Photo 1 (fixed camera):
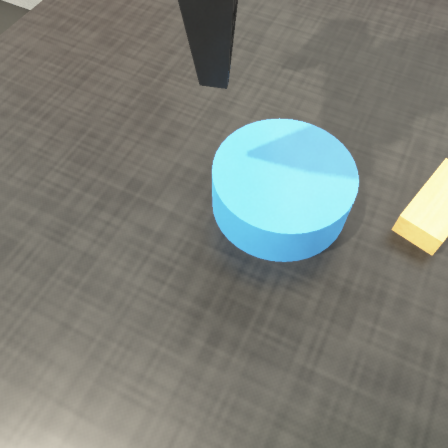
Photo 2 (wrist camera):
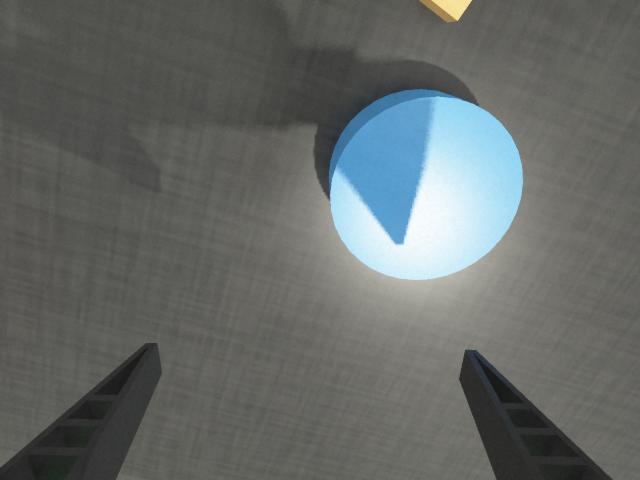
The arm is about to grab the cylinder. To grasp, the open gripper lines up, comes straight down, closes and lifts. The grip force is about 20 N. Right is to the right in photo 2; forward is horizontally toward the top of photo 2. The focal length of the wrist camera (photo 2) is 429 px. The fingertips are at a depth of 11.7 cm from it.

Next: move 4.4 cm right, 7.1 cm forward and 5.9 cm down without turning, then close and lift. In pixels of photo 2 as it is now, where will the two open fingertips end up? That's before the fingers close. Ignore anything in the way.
(322, 65) and (571, 72)

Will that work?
No.
